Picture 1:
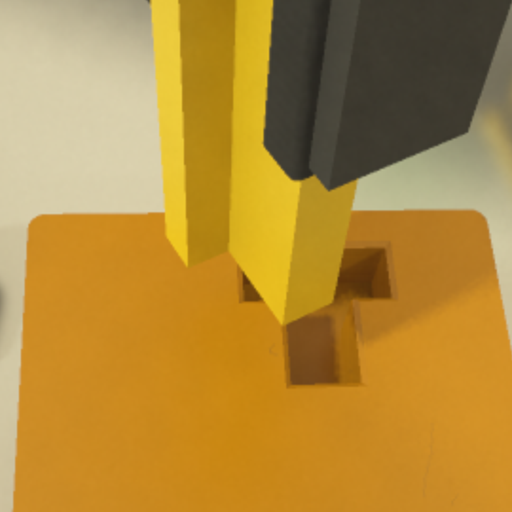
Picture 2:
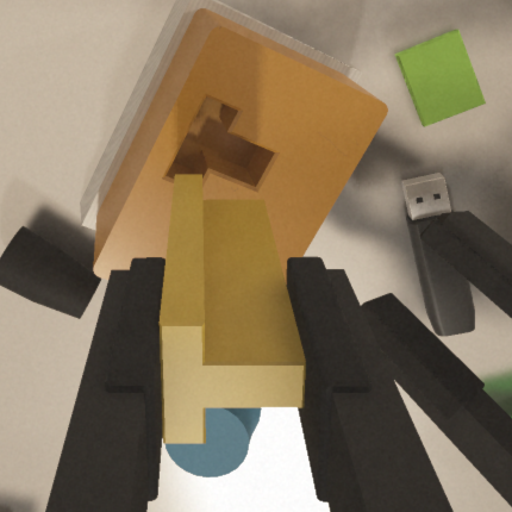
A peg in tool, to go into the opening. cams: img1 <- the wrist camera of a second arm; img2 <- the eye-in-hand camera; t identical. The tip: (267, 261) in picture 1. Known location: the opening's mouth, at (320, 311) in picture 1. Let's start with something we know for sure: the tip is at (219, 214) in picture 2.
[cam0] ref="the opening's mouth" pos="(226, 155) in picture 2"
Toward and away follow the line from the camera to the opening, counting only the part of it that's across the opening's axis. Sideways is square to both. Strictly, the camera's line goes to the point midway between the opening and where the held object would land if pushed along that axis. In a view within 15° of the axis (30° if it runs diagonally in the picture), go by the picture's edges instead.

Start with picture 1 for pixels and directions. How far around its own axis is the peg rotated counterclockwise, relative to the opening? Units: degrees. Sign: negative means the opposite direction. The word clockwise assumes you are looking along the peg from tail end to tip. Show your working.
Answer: Across its tip, its midline runs from (202, 290) to (330, 234)
Matched to the opening, that would run from (192, 263) to (341, 260)
So it's rolled about 27° counterclockwise
Final answer: 27

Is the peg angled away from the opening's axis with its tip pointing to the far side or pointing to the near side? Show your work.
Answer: If it were straight, the peg would be seen about 30° from end-on
It's seen about 38° from end-on
Its tail end leans 38 - 30 = 8° to the far side, so its tip points to the near side
Final answer: Near side

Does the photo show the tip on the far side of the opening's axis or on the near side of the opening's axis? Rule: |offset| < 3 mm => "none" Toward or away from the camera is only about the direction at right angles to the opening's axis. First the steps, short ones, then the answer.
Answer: Picture 1: tip at (267, 261), opening at (320, 311)
Picture 2: tip at (219, 214), opening at (226, 155)
Let g be the gap along the axis, d the offset away from picture 1's camera, and s the offset to the right in picture 1
s ≈ -9.2 mm
In picture 1 it looks 4.6 mm out along the axis: 0.46 g + 0.88 d + 0.06 s = 4.6
In picture 2 it looks 12.1 mm out along the axis: 0.43 g - 0.82 d - 0.37 s = 12.1
Solving: g = 15.7 mm, d = -2.4 mm
Final answer: none

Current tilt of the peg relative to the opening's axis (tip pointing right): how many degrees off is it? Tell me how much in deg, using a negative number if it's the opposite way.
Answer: 3
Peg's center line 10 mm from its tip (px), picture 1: (272, 214)
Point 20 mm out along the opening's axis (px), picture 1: (339, 246)
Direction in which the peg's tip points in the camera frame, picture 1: [-0.05, 0.52, 0.85]
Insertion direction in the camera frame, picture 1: [-0.07, 0.39, 0.92]
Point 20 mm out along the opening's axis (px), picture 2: (242, 189)
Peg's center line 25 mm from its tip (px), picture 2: (224, 271)
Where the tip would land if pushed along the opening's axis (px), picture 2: (209, 185)
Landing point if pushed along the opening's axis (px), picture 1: (260, 311)

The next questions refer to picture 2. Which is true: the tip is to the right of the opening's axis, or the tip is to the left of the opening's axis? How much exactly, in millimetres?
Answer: 7.1 mm left
